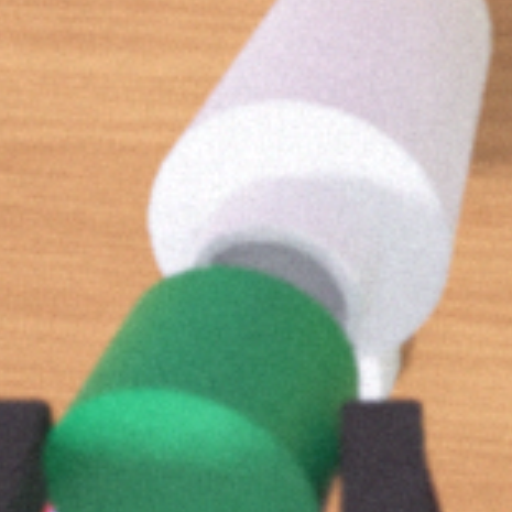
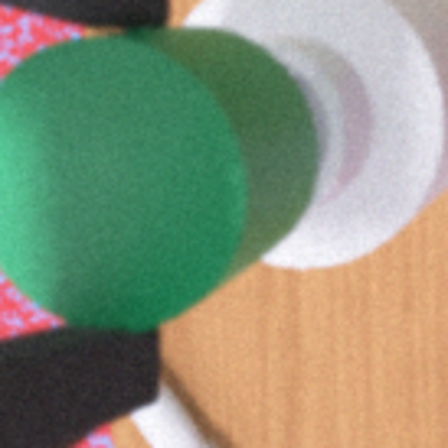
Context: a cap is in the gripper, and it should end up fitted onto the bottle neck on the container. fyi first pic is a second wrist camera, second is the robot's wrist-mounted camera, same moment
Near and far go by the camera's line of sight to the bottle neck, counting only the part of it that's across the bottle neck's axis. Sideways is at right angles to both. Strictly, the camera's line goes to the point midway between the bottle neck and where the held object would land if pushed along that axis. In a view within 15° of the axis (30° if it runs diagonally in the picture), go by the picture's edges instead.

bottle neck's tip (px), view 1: [270, 308]
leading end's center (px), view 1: [240, 368]
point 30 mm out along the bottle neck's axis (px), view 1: [208, 456]
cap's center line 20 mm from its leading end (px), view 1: [190, 479]
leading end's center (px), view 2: [199, 149]
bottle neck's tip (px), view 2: [253, 133]
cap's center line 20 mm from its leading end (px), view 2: [120, 179]
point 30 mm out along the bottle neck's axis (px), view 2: [152, 167]
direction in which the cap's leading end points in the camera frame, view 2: [0.22, -0.13, 0.97]
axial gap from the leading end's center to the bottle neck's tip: 15.1 mm
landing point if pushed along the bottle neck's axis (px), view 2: [245, 134]
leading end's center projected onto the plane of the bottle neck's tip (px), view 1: [269, 301]
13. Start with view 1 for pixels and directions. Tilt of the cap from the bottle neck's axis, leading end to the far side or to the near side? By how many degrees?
0 degrees
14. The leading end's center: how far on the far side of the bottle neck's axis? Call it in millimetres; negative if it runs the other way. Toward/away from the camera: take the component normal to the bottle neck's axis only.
-1.0
